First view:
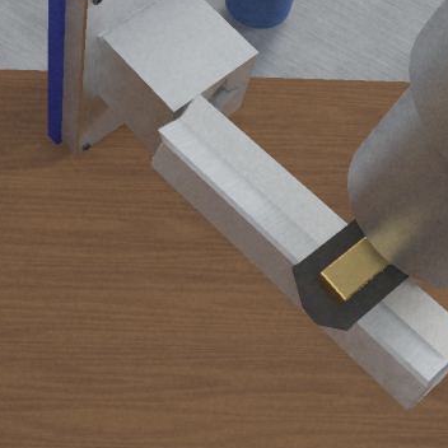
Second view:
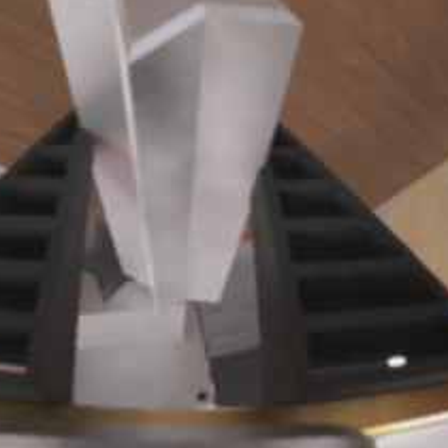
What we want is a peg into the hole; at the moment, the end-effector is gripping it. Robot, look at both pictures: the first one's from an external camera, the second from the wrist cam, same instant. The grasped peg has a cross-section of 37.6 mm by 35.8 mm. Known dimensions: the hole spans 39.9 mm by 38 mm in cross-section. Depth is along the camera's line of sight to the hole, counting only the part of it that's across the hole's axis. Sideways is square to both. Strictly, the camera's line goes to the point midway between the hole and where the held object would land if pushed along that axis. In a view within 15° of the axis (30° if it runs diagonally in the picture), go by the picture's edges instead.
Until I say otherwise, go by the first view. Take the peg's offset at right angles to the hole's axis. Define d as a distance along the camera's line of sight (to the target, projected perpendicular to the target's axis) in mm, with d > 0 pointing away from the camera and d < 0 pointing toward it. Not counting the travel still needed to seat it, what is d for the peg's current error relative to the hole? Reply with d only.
-20
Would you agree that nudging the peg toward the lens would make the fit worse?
Yes
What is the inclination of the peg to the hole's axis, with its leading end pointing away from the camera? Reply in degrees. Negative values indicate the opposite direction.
5
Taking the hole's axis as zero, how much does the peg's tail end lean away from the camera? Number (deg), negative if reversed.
-5
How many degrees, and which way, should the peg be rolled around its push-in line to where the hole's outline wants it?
8° counterclockwise.
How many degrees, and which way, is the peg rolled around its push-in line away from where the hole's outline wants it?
8° clockwise.
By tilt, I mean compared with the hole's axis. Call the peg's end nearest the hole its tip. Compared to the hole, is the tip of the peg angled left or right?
Left.
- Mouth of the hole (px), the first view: [209, 109]
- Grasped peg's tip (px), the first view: [179, 128]
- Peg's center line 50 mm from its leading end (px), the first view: [266, 207]
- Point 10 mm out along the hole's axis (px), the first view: [224, 125]
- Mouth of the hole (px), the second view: [116, 257]
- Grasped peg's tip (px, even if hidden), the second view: [175, 274]
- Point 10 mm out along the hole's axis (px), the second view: [113, 246]
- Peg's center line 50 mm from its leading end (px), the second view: [175, 222]
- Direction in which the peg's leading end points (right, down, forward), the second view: [0.01, 0.57, 0.82]
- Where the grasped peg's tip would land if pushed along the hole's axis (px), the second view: [175, 277]
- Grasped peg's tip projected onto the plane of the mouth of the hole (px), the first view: [174, 123]
